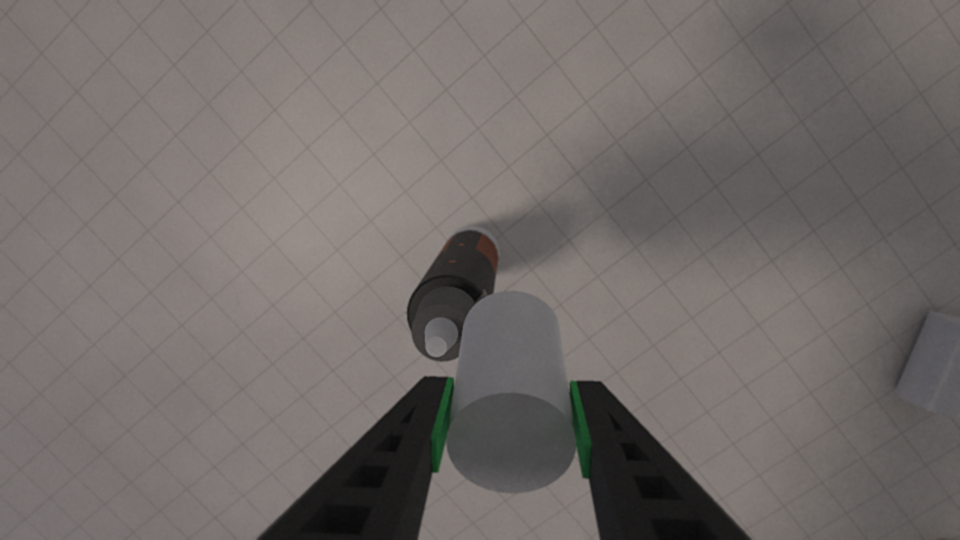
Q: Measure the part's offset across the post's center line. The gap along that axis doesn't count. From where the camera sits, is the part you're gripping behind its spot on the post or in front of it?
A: In front
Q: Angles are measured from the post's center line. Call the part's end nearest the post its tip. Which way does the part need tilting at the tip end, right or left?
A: Right
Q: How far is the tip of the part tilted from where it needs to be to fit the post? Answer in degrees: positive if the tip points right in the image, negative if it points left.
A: -3°
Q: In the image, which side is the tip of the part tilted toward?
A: Left
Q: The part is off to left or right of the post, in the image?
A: Right
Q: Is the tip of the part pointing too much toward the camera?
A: Yes
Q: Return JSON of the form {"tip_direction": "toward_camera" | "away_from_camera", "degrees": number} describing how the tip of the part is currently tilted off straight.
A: {"tip_direction": "toward_camera", "degrees": 12}
